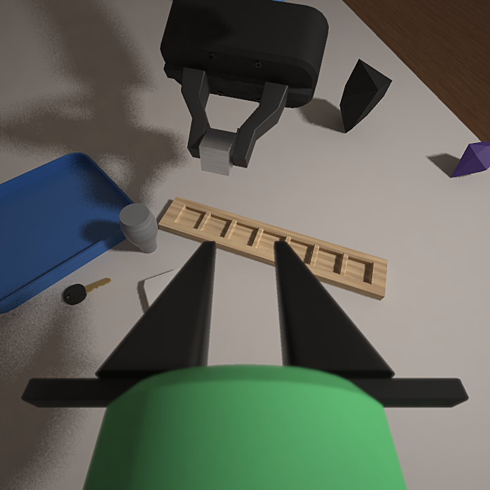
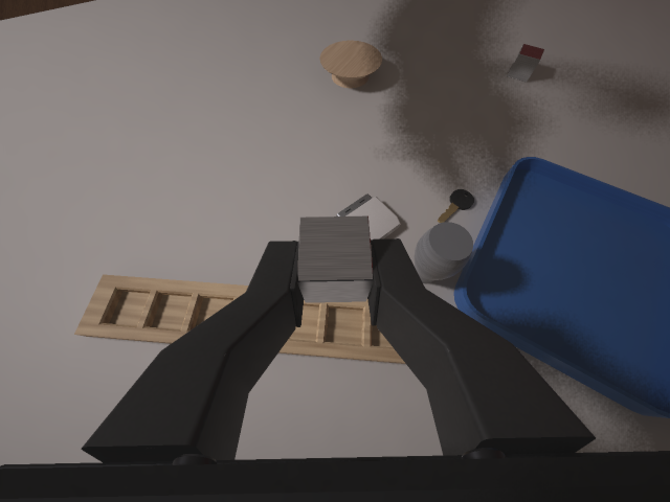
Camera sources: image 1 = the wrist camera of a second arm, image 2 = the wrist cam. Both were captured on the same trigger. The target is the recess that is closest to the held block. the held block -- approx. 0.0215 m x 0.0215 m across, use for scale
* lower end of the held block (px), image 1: (219, 164)
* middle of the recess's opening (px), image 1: (216, 224)
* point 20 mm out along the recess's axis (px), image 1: (216, 212)
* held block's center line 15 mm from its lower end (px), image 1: (218, 148)
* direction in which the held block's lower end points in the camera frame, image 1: [-0.05, 0.54, 0.84]
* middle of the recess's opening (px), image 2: (344, 324)
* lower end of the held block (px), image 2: (335, 274)
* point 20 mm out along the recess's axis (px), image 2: (345, 317)
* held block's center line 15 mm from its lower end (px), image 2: (334, 257)
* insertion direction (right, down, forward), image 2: [0.00, 0.43, 0.90]
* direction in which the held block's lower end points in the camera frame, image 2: [0.00, 0.43, 0.90]
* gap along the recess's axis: 84.5 mm
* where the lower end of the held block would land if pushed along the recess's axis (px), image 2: (335, 319)
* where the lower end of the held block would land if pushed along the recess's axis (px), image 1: (221, 228)
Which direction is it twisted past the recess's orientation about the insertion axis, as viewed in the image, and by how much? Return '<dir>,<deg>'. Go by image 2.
counterclockwise,6
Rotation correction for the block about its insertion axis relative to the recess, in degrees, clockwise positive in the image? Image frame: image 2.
+6
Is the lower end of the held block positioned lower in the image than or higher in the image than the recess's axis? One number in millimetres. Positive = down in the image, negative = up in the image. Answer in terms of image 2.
-2.9
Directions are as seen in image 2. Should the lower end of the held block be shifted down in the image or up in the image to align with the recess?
down
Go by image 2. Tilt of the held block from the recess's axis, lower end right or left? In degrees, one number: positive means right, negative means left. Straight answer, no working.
0
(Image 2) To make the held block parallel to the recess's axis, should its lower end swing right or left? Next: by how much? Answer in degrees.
0°
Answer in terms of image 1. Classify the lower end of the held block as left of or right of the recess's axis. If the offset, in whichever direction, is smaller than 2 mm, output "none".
right
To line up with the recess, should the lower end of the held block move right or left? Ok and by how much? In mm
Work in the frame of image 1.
4.6 mm left
